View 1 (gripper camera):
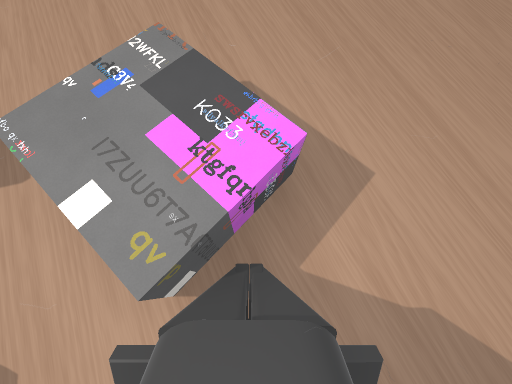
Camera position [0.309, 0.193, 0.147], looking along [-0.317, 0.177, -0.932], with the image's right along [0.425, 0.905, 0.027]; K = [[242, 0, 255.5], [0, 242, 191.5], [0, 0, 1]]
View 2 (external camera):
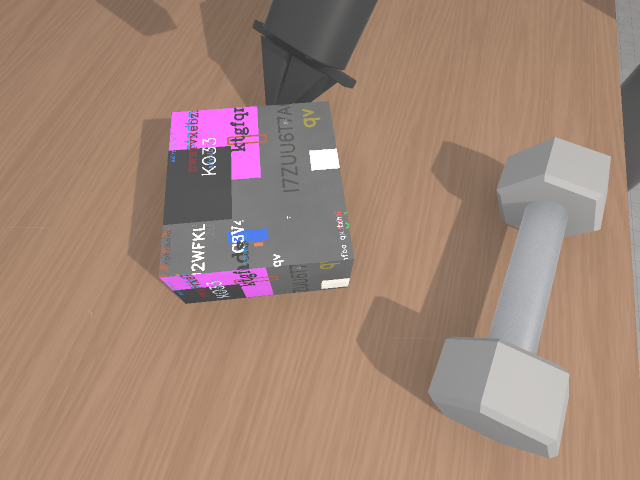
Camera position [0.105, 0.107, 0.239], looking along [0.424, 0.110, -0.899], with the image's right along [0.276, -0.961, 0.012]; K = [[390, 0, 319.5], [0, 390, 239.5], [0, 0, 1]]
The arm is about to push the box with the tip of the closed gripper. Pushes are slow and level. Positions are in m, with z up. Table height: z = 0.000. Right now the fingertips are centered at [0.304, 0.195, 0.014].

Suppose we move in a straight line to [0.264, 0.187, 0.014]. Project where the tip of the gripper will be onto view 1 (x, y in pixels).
[207, 214]

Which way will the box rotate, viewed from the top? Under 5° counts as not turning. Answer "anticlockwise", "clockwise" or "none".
none

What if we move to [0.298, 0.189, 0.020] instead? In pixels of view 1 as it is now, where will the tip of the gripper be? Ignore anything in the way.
[231, 268]

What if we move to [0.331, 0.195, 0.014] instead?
[272, 328]

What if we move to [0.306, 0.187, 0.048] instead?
[231, 285]

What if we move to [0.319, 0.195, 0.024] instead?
[262, 304]

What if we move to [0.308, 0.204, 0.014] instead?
[266, 274]
